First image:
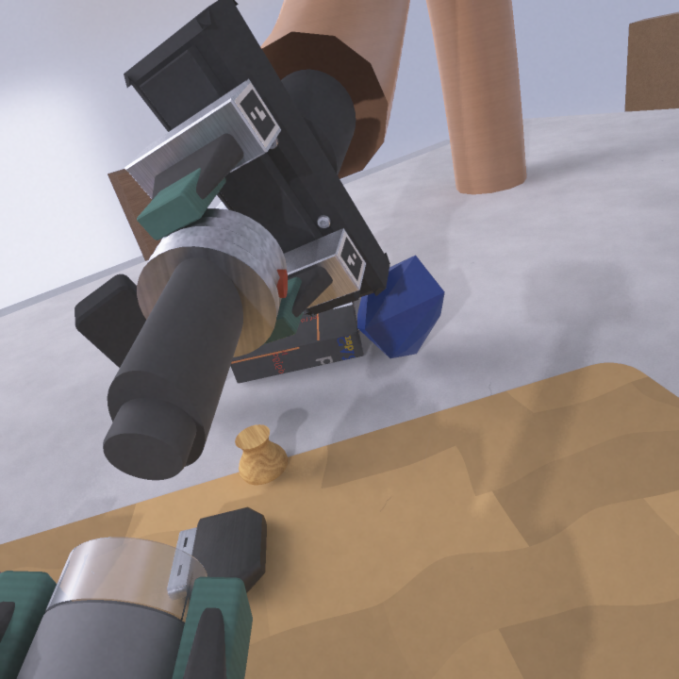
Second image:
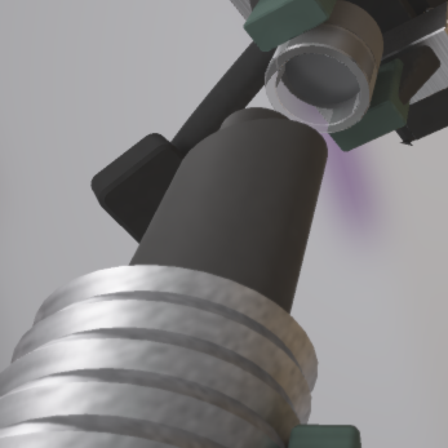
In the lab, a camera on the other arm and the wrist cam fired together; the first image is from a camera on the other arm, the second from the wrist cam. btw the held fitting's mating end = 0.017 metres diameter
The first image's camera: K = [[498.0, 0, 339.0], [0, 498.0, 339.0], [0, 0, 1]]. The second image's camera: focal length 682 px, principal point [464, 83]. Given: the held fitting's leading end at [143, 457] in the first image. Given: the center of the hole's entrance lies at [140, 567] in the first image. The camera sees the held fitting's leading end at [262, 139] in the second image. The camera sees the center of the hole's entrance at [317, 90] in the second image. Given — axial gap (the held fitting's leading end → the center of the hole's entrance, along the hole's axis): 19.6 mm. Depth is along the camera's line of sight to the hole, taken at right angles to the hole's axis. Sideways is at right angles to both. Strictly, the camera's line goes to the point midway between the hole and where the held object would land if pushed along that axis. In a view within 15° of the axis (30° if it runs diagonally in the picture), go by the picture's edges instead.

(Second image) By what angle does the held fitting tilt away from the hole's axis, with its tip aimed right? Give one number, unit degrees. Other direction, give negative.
-2

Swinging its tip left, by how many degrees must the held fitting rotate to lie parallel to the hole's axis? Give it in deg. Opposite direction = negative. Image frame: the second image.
-2

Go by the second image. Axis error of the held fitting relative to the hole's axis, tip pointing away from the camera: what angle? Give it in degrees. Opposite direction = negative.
0

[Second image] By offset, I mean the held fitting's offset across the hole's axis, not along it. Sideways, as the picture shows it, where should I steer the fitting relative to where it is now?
Further right

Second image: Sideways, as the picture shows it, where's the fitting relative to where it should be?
Too far left

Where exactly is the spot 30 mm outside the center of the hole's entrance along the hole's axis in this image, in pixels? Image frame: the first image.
[181, 435]

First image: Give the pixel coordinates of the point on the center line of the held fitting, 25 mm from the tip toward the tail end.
[179, 372]

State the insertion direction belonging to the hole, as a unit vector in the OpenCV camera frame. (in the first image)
[-0.02, 0.67, -0.74]

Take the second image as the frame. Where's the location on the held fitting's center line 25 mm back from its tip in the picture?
[229, 227]

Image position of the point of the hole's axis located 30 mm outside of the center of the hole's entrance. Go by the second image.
[286, 174]

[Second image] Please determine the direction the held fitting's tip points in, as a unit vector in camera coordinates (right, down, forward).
[-0.02, -0.55, 0.84]

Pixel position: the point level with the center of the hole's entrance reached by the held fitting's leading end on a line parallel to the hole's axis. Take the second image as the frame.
[285, 88]

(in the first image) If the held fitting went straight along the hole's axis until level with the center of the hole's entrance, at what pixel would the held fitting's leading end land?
[108, 551]

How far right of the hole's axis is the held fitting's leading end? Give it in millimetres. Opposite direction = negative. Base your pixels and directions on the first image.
-6
